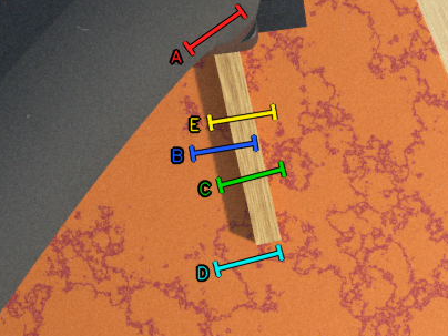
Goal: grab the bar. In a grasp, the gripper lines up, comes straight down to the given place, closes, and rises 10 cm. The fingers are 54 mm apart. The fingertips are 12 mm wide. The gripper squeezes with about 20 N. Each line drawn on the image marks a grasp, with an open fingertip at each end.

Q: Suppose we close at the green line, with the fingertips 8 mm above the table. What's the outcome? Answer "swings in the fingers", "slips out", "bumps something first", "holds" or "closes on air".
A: holds
